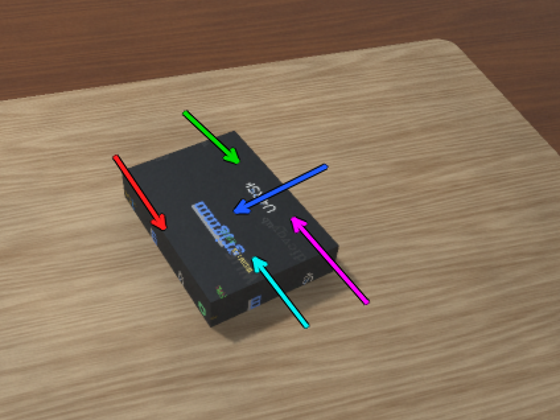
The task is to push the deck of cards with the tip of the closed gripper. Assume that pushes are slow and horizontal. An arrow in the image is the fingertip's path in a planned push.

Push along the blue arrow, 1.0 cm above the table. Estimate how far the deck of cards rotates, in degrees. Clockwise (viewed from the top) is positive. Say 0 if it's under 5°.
0
